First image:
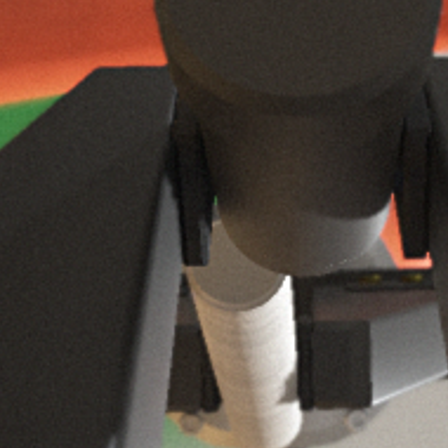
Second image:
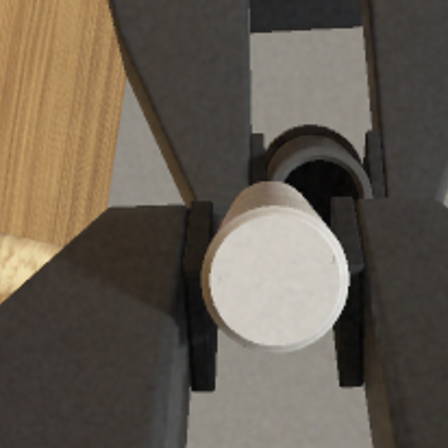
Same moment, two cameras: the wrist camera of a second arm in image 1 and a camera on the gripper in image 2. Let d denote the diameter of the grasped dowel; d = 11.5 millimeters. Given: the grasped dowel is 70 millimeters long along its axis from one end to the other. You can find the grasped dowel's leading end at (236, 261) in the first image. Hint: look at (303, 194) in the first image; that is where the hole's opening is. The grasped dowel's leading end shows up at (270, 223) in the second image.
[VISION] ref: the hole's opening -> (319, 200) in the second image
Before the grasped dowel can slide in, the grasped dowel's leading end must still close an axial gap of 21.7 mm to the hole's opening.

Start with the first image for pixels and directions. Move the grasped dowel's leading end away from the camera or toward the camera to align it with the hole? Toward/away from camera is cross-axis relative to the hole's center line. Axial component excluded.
toward

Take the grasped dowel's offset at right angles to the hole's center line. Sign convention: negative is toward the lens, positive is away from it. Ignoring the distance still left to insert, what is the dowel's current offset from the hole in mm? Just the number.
1.2

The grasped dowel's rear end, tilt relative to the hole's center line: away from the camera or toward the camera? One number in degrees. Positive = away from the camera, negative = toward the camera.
-4

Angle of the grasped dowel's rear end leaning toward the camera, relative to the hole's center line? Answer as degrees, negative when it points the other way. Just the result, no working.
4

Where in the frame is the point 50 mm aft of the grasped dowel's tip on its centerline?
(258, 384)

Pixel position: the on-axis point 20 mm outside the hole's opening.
(305, 259)

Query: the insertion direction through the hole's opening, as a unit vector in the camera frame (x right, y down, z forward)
[0.00, -0.41, -0.91]

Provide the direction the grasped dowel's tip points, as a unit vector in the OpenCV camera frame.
[-0.01, -0.47, -0.88]

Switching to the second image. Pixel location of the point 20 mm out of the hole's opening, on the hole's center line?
(325, 216)

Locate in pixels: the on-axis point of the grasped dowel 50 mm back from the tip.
(273, 256)

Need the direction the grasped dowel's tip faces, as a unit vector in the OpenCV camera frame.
[-0.02, -0.10, 0.99]

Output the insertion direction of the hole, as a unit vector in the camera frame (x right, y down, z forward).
[-0.02, -0.17, 0.99]

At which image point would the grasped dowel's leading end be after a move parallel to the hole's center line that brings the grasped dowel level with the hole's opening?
(269, 204)

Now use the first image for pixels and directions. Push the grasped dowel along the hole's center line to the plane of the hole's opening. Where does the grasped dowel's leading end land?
(223, 192)

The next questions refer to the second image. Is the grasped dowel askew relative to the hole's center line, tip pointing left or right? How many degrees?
0 degrees
